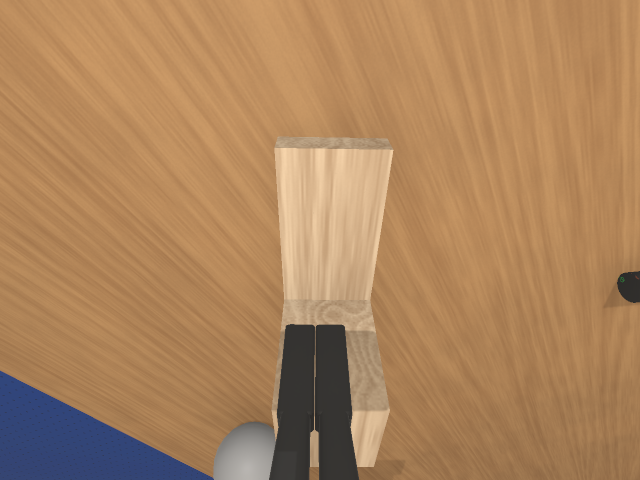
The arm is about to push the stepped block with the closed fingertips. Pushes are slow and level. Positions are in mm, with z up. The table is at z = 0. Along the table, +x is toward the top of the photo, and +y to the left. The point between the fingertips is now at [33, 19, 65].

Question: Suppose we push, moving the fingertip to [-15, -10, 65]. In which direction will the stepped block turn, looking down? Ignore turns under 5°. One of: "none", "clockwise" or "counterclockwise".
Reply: clockwise

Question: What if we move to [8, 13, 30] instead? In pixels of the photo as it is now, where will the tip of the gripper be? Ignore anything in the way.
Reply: [329, 307]

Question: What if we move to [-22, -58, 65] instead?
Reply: [498, 417]

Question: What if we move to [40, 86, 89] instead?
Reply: [41, 395]

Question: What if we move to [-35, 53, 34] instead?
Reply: [250, 369]

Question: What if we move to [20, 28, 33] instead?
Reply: [295, 293]

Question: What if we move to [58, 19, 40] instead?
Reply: [315, 225]

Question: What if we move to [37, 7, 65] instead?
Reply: [353, 324]

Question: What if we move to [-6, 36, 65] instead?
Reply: [270, 398]
